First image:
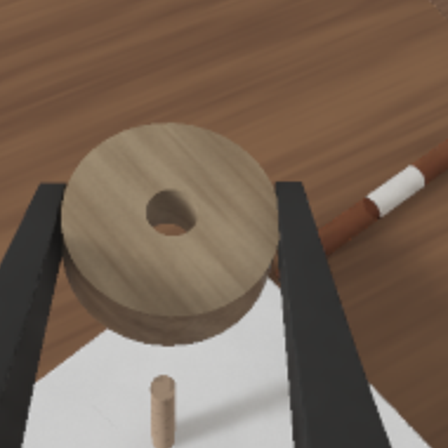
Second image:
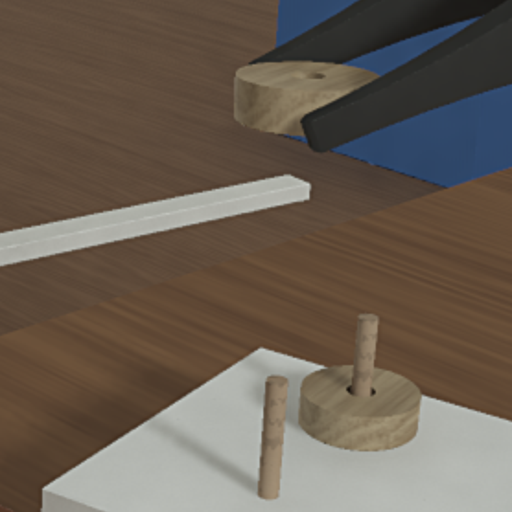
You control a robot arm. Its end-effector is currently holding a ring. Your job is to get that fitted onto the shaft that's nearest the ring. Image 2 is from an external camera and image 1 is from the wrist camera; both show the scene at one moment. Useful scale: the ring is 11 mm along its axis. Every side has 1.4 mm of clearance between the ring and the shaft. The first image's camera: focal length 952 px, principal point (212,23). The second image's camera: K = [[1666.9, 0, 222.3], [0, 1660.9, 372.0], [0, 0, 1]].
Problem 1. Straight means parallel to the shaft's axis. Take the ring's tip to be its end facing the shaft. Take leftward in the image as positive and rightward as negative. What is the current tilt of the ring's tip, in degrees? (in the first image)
4°
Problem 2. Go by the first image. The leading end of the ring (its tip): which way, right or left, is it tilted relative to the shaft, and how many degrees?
Left, 4°
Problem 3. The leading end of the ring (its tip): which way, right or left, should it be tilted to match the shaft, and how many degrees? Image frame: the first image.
Right, 4°
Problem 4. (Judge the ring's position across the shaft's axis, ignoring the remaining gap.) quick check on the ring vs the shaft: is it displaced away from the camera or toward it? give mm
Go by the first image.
toward the camera, 2.8 mm
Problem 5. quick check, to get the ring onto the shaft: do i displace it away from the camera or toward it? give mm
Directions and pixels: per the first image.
away from the camera, 2.8 mm
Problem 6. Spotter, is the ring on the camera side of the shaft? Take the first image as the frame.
Yes
